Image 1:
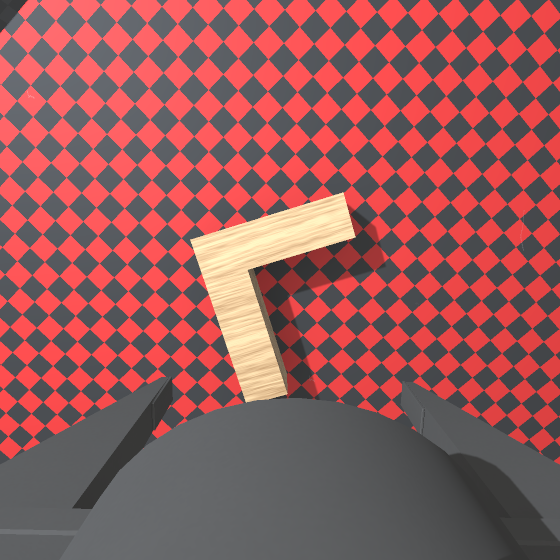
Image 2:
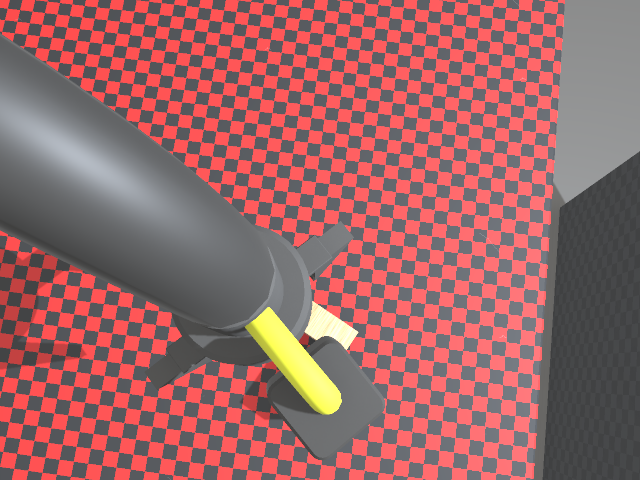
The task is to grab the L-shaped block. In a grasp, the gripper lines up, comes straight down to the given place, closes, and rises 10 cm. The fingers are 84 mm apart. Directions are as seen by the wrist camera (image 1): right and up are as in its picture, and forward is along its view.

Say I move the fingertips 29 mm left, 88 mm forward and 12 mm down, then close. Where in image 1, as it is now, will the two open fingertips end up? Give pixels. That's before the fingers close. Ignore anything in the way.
[165, 367] and [305, 370]

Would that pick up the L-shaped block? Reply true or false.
true
